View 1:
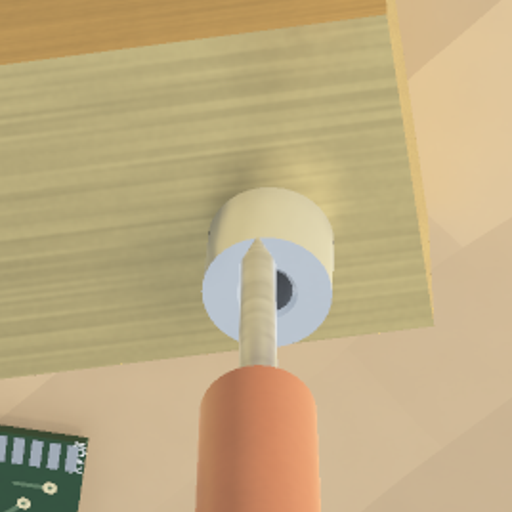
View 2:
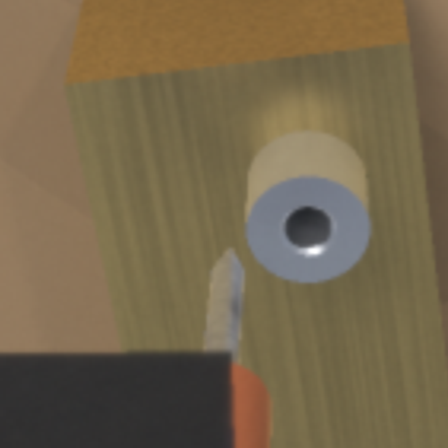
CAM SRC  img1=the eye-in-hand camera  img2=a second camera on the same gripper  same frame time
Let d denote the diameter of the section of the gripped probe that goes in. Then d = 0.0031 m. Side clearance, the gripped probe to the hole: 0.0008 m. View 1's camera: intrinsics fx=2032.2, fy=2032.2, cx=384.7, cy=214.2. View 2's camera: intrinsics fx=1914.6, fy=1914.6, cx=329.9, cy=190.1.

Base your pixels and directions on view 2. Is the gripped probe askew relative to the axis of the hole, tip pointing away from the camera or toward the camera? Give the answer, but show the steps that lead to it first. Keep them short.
Tip at [230, 250]
10 mm back along its center line: [225, 304]
If it were straight, that would be at [227, 308]
The difference has a component of 4.1 px toward the camera
At about 9.34 px/mm, that's 4.1 / 9.34 = 0.4 mm
Its tail end leans asin(0.4 / 10) = 2° that way, so its tip points away from the camera
Final answer: away
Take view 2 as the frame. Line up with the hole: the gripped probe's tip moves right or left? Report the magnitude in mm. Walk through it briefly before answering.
Tip at [230, 250], hole at [308, 230]
Gap along the axis ≈ 2.8 mm
Pushed straight in, it lands at [230, 234]
Its miss has a component of 77.4 px left
Scale that way ≈ 10.45 px/mm
Offset = 77.4 / 10.45 = 7.4 mm
Final answer: right, 7.4 mm
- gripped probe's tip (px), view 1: [257, 239]
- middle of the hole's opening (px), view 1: [267, 293]
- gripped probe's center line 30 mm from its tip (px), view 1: [258, 439]
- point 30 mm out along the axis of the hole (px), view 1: [252, 499]
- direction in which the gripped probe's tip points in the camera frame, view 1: [-0.06, -0.49, 0.87]
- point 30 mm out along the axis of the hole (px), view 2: [312, 417]
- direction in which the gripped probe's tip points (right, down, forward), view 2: [-0.01, -0.46, 0.89]
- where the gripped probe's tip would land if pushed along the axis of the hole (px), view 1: [259, 223]
